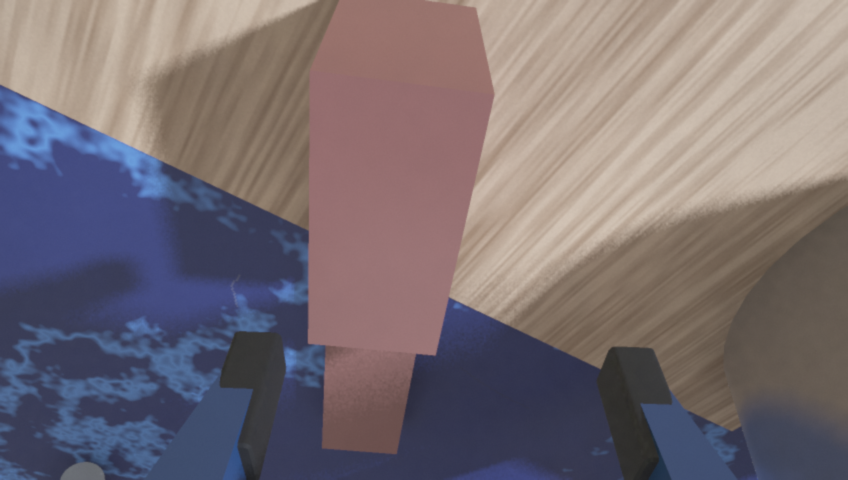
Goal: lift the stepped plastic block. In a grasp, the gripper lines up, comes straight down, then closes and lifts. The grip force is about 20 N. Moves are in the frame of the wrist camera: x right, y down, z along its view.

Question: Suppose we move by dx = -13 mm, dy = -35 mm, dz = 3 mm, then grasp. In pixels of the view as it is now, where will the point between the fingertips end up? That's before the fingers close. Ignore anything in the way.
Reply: (380, 189)

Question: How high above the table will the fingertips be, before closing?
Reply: 25 mm

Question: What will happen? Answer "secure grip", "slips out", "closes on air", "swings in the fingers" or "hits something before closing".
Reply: secure grip

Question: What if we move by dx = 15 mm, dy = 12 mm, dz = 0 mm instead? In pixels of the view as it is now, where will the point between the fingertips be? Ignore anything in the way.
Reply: (516, 417)
